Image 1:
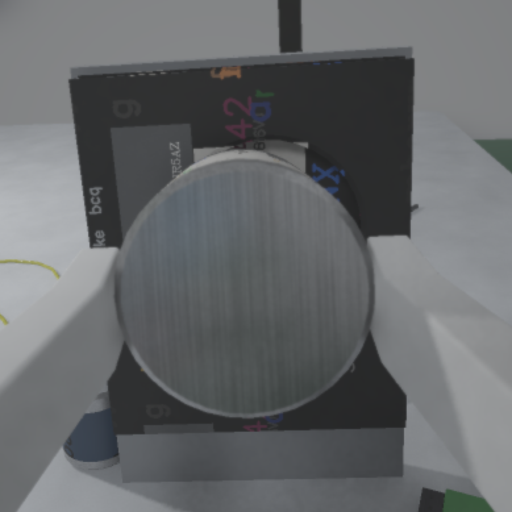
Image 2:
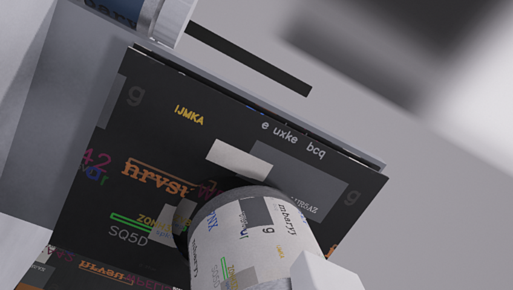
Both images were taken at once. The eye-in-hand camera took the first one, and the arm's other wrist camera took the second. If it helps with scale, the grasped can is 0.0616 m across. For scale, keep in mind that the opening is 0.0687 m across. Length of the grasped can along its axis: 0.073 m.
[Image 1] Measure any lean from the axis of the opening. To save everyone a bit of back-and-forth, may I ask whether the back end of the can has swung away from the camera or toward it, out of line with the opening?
Toward
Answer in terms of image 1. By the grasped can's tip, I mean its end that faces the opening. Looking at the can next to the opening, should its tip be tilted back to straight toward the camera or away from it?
Its tip should be tilted back toward the camera.
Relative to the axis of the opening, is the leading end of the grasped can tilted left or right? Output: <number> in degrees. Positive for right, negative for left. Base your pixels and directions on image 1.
-1
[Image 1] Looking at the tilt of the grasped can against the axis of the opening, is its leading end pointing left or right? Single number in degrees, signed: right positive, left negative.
-1
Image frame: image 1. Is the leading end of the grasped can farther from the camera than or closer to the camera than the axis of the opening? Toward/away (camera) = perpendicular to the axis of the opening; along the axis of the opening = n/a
closer
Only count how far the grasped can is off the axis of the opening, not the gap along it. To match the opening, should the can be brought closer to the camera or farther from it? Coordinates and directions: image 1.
Farther
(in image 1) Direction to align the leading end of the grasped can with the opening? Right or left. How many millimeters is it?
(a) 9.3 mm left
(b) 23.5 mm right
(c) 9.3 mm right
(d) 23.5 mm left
c
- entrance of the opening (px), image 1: [267, 231]
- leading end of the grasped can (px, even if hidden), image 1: [242, 235]
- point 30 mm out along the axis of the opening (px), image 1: [271, 263]
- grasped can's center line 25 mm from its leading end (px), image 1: [242, 250]
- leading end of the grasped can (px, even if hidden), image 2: [246, 231]
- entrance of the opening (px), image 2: [233, 230]
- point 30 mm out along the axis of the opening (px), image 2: [234, 268]
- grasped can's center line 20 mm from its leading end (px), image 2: [254, 259]
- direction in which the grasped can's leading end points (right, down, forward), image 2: [-0.22, -0.48, 0.85]
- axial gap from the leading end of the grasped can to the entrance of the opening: 9.9 mm
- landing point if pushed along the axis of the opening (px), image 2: [245, 219]
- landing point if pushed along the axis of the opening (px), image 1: [242, 225]
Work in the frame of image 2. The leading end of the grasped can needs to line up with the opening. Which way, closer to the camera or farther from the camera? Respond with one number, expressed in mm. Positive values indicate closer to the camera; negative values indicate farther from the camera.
-6.8
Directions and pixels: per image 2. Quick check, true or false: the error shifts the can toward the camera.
True
